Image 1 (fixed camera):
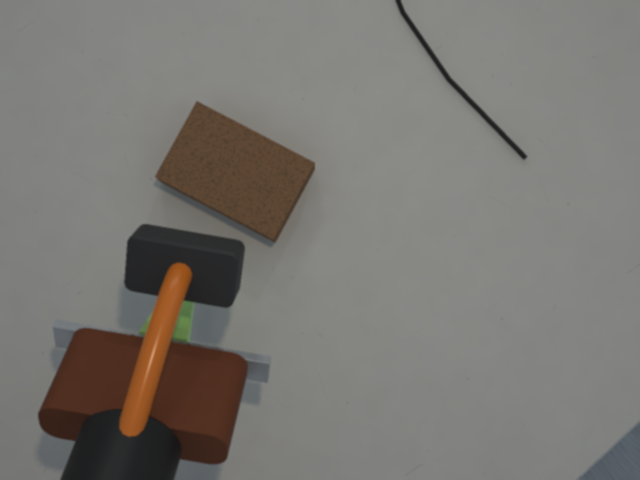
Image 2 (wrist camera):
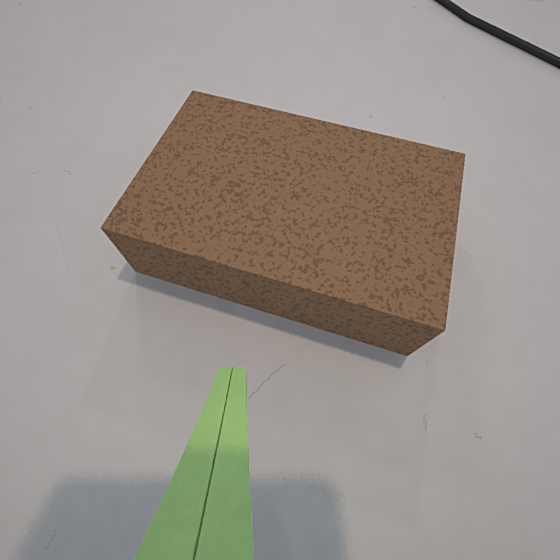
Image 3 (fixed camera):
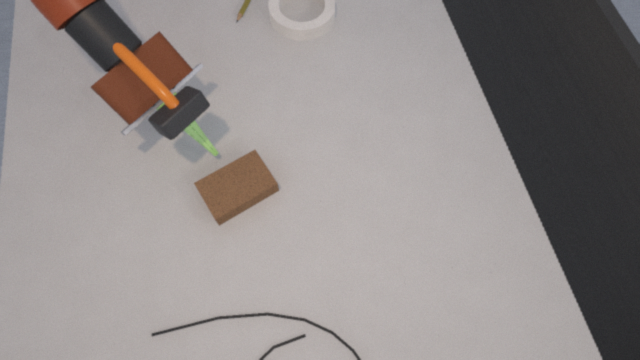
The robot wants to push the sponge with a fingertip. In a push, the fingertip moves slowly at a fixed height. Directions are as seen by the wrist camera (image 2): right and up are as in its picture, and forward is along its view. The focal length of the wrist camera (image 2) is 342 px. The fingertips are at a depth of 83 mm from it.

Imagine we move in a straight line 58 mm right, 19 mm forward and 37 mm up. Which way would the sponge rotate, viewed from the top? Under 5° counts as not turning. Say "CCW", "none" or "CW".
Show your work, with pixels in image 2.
The push goes from [233, 376] to [436, 236].
In image 2, it goes mostly right.
The center of mass is at [293, 215]. Projected to the push's height, it's at [294, 203].
The push's line passes below the center of mass.
Pushing right, below the center of mass, turns it counterclockwise.
Answer: CCW
